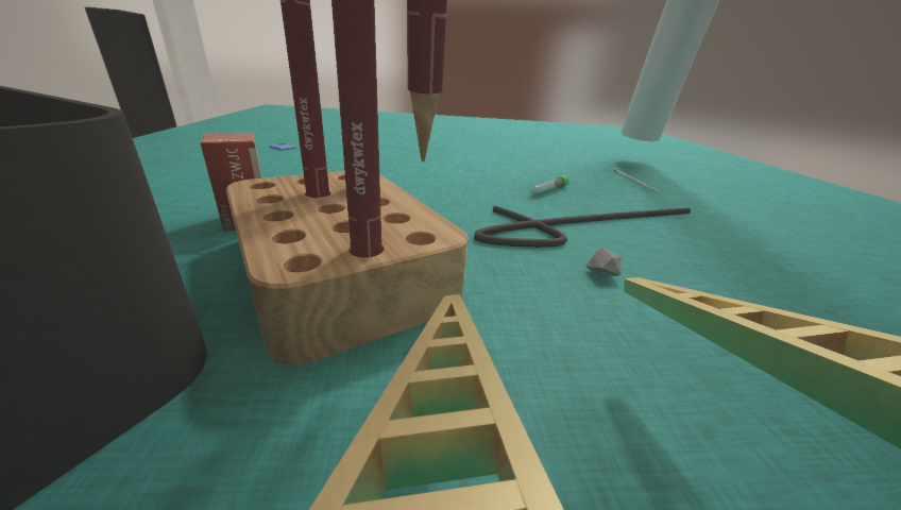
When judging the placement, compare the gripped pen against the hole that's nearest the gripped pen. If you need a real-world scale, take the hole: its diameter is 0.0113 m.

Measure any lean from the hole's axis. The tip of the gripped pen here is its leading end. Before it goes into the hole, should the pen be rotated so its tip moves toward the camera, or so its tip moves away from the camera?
It should be rotated so its tip moves toward the camera.

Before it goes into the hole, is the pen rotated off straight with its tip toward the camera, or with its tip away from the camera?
It's rotated with its tip away from the camera.

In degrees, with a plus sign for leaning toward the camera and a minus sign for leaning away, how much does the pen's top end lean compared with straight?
+7.0°
